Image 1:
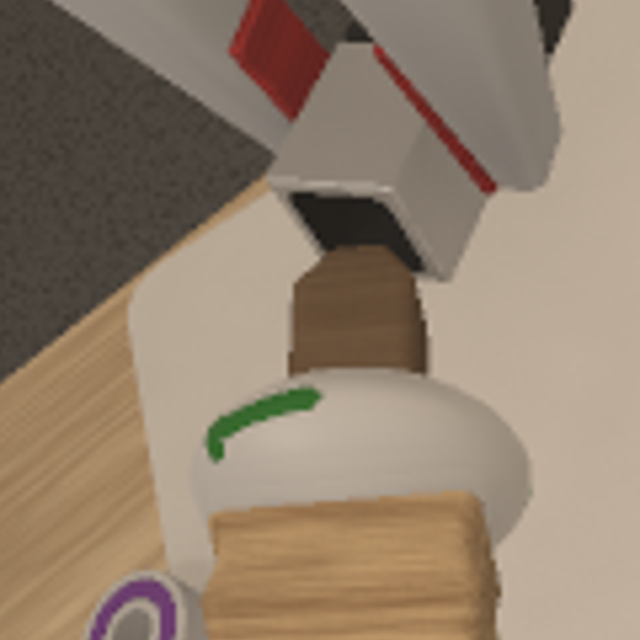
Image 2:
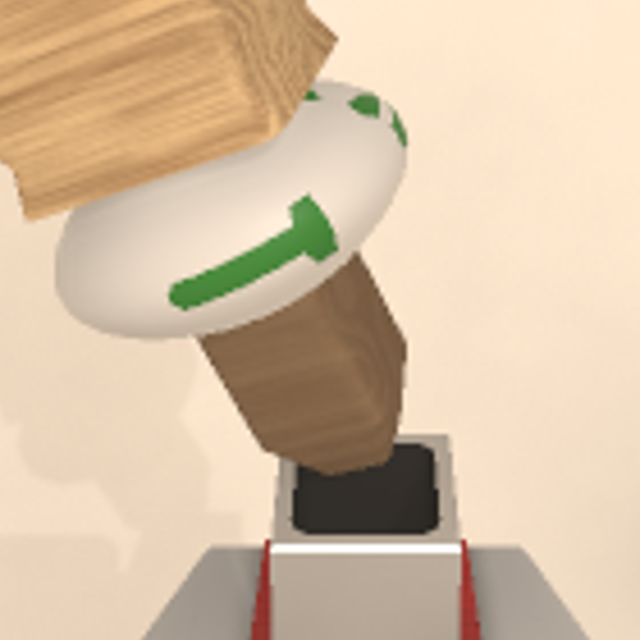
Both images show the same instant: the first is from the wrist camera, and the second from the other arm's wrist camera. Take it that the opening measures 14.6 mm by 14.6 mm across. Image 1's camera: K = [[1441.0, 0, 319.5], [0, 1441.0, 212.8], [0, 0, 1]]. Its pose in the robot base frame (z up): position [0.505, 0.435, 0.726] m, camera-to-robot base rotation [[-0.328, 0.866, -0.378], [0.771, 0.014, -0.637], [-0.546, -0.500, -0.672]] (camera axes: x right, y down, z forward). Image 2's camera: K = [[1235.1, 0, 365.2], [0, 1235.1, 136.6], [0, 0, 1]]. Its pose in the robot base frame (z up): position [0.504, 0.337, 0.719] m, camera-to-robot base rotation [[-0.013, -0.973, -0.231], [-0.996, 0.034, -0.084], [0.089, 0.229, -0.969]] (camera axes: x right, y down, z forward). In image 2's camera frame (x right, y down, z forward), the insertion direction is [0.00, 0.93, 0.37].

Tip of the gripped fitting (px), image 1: (361, 266)
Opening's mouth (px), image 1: (356, 232)
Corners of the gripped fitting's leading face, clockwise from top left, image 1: (325, 250), (387, 243), (397, 282), (337, 289)
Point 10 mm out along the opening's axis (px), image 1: (323, 299)
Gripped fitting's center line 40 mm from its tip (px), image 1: (358, 565)
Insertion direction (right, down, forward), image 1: [0.41, -0.78, 0.47]
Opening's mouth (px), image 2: (365, 486)
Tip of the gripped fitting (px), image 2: (363, 444)
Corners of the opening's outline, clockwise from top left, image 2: (297, 443), (433, 443), (441, 534), (289, 534)
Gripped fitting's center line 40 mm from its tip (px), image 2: (182, 117)
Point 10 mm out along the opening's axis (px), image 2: (365, 403)
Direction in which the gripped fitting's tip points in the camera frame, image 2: [0.42, 0.84, 0.34]
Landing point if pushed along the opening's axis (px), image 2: (363, 465)
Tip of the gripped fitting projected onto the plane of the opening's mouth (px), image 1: (369, 250)
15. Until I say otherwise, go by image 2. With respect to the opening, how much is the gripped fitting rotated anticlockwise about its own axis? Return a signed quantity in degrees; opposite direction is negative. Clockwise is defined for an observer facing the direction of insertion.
-13
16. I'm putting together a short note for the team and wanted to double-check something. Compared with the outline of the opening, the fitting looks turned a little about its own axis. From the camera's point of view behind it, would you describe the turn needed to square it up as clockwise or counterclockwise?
Counterclockwise
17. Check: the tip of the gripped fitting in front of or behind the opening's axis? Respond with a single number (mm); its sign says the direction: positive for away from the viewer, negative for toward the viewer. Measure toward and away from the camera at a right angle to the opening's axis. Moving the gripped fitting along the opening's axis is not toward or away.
3.5
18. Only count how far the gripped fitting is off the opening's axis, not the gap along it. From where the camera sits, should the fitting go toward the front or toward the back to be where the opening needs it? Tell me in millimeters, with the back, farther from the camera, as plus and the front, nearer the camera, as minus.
-3.5 mm
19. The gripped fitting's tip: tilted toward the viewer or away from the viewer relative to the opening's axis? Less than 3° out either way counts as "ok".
ok
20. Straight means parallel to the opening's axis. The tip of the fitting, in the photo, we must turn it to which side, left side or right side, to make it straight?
left
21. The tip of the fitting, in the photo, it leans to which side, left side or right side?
right
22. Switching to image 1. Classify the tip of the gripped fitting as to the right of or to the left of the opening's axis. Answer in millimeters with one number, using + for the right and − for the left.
2.4
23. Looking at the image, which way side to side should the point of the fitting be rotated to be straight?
Right
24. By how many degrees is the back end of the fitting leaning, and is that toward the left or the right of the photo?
19°, toward the right.
